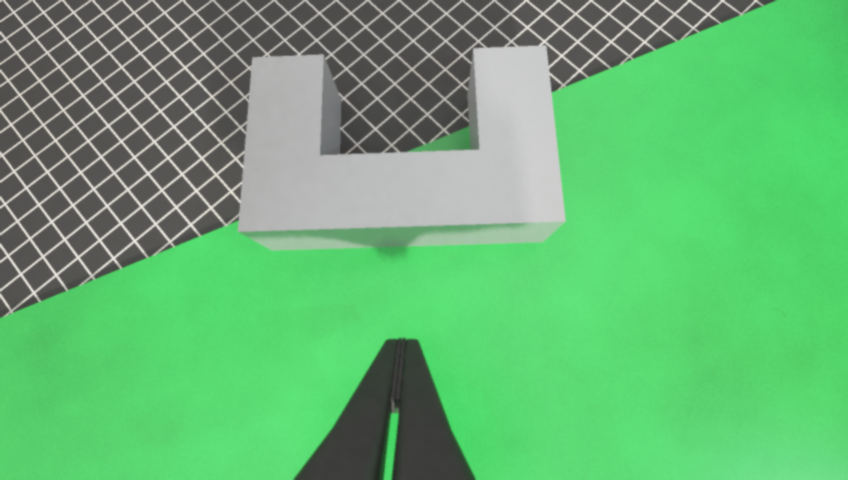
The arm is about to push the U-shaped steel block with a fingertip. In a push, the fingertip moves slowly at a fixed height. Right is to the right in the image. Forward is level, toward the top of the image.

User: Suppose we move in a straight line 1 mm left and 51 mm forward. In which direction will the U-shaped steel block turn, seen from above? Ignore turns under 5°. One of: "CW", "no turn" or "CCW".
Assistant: no turn

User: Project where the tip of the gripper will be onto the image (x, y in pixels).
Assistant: (401, 183)

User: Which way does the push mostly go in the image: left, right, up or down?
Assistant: up

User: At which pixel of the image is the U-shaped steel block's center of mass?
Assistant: (402, 167)

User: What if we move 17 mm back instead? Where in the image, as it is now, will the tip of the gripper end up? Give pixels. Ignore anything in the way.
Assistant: (401, 406)

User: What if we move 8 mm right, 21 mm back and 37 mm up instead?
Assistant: (426, 455)
